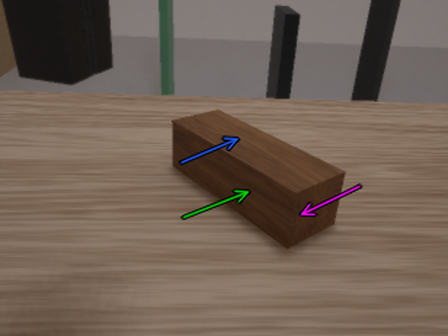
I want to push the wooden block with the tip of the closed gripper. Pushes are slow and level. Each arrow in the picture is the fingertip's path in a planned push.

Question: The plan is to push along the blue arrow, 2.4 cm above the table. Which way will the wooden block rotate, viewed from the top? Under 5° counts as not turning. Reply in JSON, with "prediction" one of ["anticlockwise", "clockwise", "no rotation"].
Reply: {"prediction": "clockwise"}
